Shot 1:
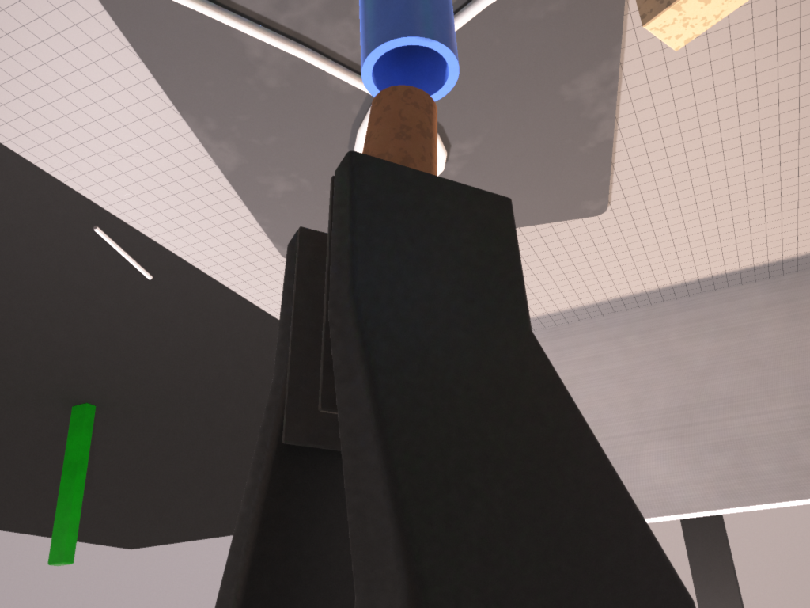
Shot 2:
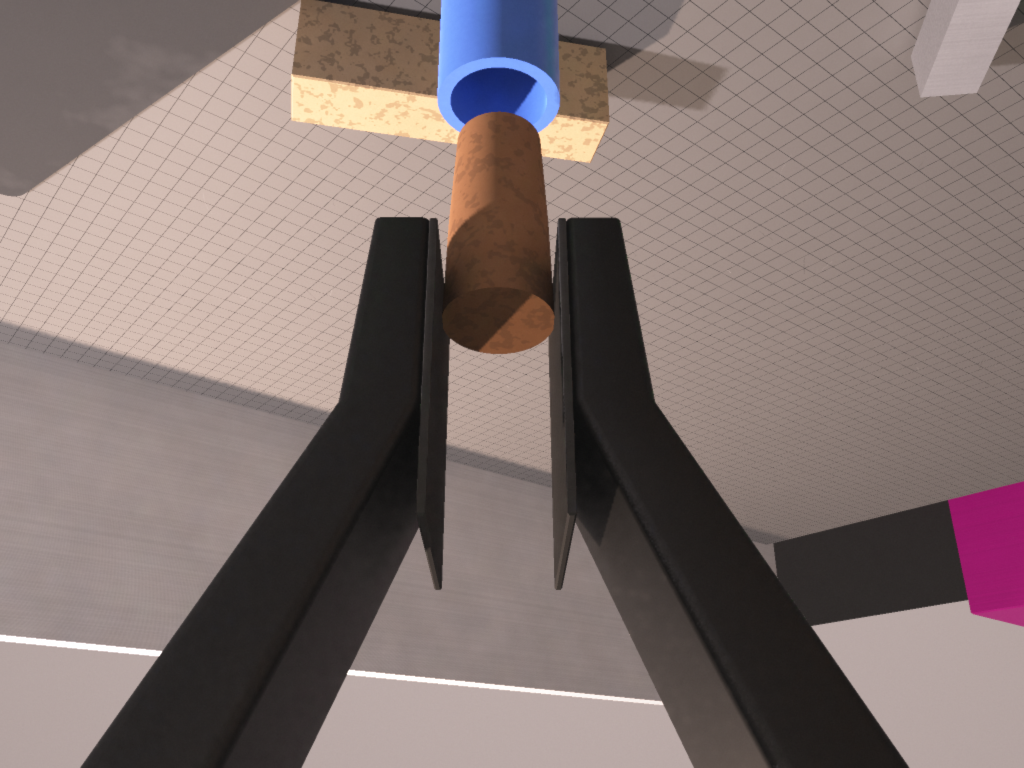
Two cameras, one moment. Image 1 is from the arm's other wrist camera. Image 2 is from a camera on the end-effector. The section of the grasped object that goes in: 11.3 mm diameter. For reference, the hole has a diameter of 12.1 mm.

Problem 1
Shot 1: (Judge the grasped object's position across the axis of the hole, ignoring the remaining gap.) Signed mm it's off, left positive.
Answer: 1 mm
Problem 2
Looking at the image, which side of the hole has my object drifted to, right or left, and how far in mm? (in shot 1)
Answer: Left, 1 mm
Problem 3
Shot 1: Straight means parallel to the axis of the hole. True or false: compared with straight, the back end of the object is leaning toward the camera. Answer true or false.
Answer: true
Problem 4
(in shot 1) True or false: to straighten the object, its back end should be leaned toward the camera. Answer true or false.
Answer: false
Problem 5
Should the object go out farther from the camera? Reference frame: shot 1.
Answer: Yes
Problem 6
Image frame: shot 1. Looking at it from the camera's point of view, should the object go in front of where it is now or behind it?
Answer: behind
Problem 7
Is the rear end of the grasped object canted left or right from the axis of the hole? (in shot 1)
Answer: Left
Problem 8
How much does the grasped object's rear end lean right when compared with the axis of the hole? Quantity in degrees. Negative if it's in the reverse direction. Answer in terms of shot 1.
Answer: -6
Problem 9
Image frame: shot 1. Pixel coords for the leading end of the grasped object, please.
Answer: (404, 110)
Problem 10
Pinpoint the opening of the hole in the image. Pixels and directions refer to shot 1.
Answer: (410, 74)
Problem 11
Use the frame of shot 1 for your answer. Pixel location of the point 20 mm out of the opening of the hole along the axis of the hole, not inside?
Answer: (417, 179)
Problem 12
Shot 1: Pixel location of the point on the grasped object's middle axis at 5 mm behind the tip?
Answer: (401, 135)
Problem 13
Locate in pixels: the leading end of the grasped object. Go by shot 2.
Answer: (498, 144)
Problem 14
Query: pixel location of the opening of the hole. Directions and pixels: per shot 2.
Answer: (498, 102)
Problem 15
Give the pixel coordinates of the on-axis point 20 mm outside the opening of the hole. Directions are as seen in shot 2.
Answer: (497, 236)
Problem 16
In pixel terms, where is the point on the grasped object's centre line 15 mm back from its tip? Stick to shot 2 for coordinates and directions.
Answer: (498, 239)
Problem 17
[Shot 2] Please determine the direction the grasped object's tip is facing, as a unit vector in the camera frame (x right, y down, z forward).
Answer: [-0.01, -0.85, 0.53]
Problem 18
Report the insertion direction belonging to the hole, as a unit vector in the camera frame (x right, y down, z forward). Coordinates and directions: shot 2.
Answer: [0.00, -0.91, 0.42]
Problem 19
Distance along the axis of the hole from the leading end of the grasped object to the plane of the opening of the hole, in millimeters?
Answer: 8 mm
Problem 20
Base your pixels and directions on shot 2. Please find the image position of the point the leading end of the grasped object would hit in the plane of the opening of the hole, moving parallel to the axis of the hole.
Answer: (499, 93)
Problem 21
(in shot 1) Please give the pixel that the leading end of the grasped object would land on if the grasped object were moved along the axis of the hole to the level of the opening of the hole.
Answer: (401, 71)
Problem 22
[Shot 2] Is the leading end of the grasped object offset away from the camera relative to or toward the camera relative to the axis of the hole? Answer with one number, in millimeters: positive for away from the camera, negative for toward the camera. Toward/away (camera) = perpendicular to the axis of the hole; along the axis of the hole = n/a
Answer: -2
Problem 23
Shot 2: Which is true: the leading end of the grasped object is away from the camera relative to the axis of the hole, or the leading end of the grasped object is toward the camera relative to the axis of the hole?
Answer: Toward
